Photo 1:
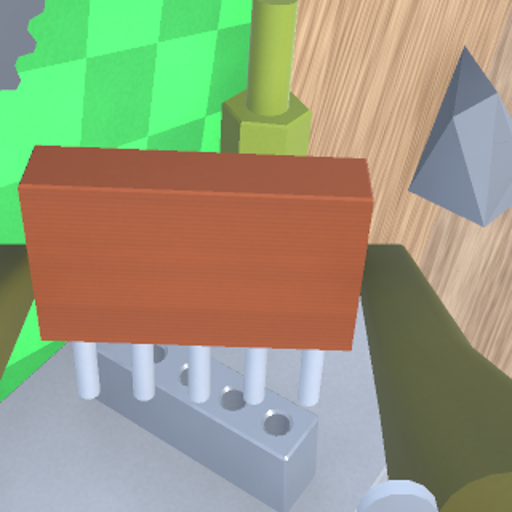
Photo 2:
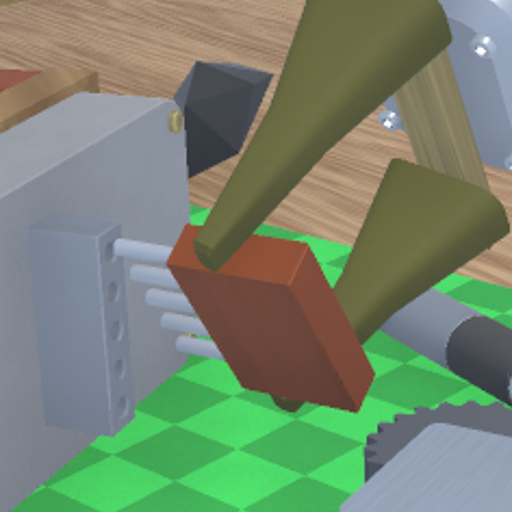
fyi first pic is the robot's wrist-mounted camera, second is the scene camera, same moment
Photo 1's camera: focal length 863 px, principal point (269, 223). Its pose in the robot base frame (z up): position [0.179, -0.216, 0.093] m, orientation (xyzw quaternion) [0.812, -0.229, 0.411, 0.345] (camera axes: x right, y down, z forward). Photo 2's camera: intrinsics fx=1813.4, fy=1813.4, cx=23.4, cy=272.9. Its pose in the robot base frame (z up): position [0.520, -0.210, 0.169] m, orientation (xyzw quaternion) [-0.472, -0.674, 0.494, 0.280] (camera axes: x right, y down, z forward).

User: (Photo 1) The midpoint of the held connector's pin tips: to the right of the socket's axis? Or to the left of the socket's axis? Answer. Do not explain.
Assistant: right

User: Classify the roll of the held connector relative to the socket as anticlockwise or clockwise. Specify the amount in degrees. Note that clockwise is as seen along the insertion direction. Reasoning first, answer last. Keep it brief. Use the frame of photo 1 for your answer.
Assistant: Across its leading end, its midline runs from (79, 390) to (318, 398)
Matched to the socket, that would run from (109, 343) to (299, 452)
So it's rolled about 34° anticlockwise
So: 34° anticlockwise

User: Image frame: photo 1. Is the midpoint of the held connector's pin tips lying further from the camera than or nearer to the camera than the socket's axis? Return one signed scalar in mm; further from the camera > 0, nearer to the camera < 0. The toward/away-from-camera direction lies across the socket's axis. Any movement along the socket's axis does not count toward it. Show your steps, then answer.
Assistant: Photo 1: leading end at (199, 394), socket at (192, 374)
Photo 2: leading end at (150, 296), socket at (117, 330)
Let g be the gap along the axis, d the offset away from photo 1's camera, and s the offset to the right in photo 1
s ≈ 0.7 mm
In photo 1 it looks -3.0 mm out along the axis: 0.62 g + 0.78 d = -3.0
In photo 2 it looks 5.2 mm out along the axis: 0.88 g - 0.17 d - 0.44 s = 5.2
Solving: g = 4.8 mm, d = -7.6 mm
So: -7.6

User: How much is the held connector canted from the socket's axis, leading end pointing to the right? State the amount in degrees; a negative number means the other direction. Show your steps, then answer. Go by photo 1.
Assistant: Leading end at (199, 394)
30 mm back along its center line: (199, 232)
If it were straight, that would be at (184, 245)
The difference has a component of 15.9 px to the right
At about 8.06 px/mm, that's 15.9 / 8.06 = 2.0 mm
Its back end leans asin(2.0 / 30) = 4° that way, so its leading end points to the left
So: -4

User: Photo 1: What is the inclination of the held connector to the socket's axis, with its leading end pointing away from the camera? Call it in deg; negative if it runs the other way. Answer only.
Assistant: -4

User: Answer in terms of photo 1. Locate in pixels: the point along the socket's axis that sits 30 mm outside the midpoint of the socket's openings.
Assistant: (177, 233)

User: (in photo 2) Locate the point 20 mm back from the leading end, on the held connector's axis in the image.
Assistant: (240, 313)

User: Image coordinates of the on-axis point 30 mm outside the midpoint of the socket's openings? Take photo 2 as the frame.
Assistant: (261, 352)

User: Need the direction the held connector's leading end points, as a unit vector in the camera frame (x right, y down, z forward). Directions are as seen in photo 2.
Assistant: [-0.79, -0.15, 0.59]

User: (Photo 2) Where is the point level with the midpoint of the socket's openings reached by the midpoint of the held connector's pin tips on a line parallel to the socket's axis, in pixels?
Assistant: (128, 293)

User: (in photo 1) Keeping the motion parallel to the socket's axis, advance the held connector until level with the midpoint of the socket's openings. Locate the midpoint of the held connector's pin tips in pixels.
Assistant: (201, 414)
